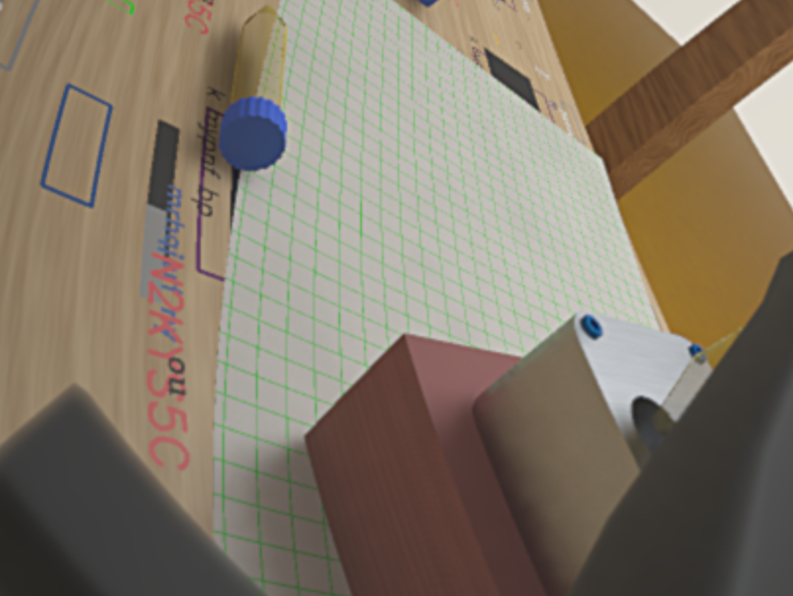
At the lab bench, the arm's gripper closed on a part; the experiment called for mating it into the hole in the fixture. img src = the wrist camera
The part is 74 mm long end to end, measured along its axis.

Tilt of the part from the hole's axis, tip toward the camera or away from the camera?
away

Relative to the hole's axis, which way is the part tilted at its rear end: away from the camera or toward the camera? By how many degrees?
toward, 4.1°

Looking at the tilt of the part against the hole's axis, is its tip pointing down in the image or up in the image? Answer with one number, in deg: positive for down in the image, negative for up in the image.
-5.0

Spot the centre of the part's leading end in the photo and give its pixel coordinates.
(659, 425)

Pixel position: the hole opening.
(660, 431)

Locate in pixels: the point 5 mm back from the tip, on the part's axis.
(677, 415)

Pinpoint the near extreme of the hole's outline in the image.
(644, 443)

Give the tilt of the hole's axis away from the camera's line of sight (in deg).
63.5°

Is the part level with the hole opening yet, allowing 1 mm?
yes

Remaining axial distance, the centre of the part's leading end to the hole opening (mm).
0.4 mm

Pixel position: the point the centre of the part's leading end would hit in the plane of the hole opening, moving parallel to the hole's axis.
(658, 426)
